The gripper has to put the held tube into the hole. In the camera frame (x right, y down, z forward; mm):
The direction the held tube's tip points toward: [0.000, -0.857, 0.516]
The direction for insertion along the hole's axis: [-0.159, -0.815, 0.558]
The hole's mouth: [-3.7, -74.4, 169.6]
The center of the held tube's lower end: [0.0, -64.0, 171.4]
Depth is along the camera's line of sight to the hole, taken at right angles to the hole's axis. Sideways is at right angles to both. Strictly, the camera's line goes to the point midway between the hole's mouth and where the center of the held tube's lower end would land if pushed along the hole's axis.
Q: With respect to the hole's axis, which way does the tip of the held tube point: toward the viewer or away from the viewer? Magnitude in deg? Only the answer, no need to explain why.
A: toward, 1°
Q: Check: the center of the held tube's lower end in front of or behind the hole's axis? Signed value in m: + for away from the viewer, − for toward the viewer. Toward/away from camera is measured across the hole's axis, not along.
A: 0.0078
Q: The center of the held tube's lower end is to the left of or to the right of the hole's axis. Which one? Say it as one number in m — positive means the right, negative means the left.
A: 0.0008
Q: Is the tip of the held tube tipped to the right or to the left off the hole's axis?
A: right
